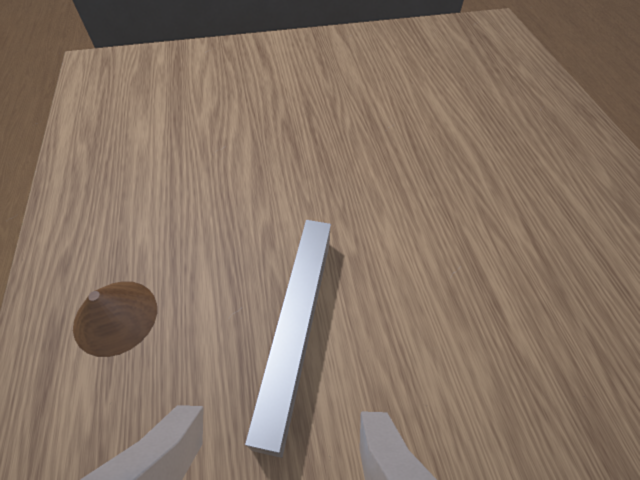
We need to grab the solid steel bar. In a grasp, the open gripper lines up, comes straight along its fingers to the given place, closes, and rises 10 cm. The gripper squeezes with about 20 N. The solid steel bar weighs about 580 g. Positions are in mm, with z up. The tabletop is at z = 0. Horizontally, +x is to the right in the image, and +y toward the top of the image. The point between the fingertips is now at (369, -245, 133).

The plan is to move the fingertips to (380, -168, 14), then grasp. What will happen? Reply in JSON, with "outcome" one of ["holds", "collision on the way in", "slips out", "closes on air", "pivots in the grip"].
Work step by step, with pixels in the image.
Open fingertips: (281, 327) and (352, 329)
Their height above the table: 14 mm
Way in: a finger hits the solid steel bar at (272, 344).
Answer: {"outcome": "collision on the way in"}

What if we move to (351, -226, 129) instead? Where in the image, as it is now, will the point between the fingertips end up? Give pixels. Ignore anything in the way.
(231, 367)

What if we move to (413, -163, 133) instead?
(398, 209)

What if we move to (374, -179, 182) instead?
(298, 145)

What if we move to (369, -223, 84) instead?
(291, 390)

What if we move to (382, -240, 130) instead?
(324, 411)

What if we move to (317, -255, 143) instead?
(73, 460)

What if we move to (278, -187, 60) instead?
(122, 329)
